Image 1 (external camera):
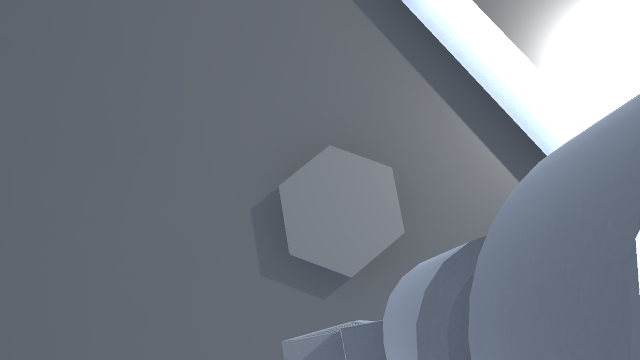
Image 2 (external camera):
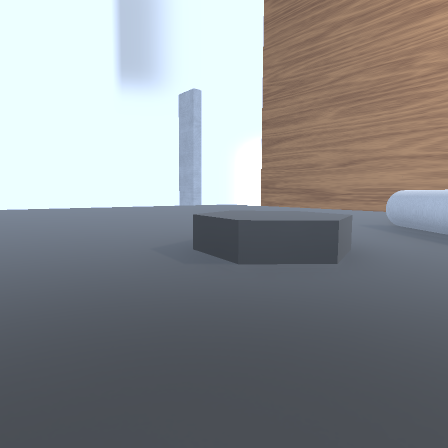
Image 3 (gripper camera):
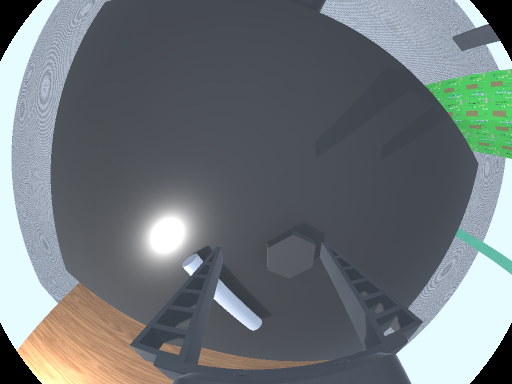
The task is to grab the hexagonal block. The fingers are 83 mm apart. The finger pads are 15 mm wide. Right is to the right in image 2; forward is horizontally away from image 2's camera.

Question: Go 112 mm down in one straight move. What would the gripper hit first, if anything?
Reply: The table
